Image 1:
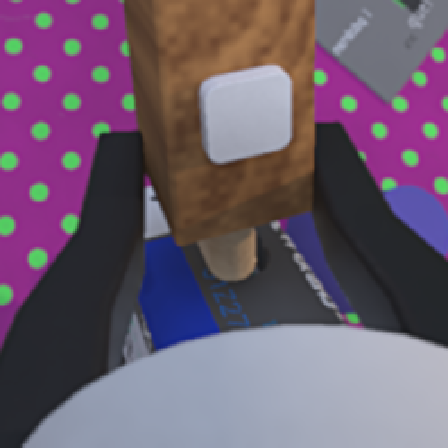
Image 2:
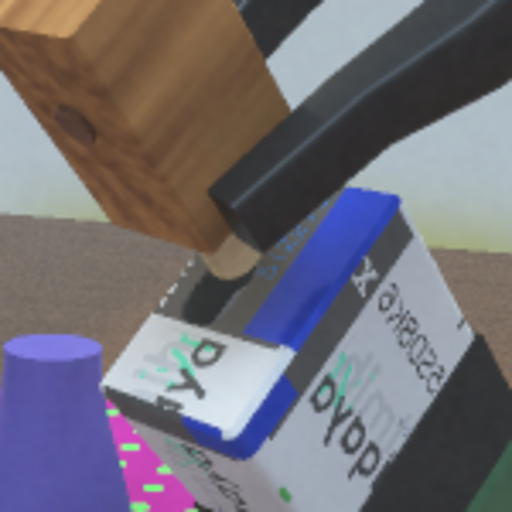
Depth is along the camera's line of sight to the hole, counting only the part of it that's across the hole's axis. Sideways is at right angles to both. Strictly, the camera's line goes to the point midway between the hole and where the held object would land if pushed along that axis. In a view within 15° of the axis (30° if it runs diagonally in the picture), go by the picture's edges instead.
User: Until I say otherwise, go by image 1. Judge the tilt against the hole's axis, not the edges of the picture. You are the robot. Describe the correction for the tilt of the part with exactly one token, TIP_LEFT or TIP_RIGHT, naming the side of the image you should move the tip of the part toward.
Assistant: TIP_LEFT
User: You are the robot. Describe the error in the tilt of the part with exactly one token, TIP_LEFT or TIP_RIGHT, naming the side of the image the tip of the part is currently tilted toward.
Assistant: TIP_RIGHT
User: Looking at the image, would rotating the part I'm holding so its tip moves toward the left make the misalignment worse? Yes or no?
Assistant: No
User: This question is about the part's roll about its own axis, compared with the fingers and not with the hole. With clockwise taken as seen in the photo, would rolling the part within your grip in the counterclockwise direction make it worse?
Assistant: Yes
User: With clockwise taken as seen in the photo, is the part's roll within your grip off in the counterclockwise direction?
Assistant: Yes
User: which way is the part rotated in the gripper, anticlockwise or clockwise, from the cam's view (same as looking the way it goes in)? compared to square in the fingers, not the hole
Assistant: anticlockwise
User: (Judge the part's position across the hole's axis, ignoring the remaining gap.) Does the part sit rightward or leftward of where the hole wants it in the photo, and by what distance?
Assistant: Leftward, 3 mm
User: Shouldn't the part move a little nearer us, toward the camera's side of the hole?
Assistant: No
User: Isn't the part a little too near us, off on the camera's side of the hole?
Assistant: Yes
